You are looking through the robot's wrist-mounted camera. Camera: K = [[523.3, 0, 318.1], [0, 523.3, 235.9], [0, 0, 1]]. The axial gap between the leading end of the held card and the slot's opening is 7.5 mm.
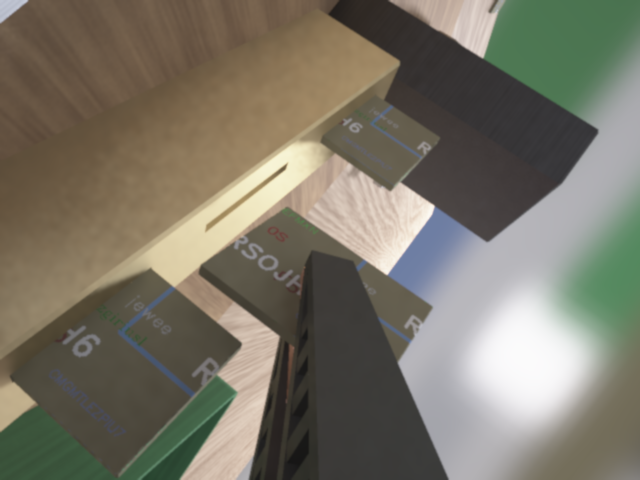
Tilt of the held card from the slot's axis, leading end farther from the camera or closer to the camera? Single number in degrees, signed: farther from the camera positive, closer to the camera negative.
2
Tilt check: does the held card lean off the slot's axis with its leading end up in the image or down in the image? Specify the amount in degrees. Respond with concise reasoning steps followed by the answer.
Leading end at (246, 236)
30 mm back along its center line: (394, 343)
If it were straight, that would be at (391, 347)
The difference has a component of 5.7 px up in the image
At about 6.39 px/mm, that's 5.7 / 6.39 = 0.9 mm
Its back end leans asin(0.9 / 30) = 2° that way, so its leading end points down in the image
Answer: down, 2°
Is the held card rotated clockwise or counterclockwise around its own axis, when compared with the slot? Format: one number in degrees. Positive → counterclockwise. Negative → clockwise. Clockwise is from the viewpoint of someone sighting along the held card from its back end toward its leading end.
-11
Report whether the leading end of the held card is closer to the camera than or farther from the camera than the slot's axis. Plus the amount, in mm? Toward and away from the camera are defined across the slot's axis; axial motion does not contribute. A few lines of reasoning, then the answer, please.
Leading end at (246, 236), slot at (249, 194)
Gap along the axis ≈ 7.5 mm
Pushed straight in, it lands at (213, 210)
Its miss has a component of 19.1 px closer to the camera
Scale that way ≈ 1.96 px/mm
Offset = 19.1 / 1.96 = 9.7 mm
Answer: closer, 9.7 mm
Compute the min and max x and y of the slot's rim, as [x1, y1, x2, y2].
[204, 161, 288, 233]
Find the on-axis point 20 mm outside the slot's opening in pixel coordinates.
(333, 257)
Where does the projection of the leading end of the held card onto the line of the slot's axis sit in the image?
(280, 217)
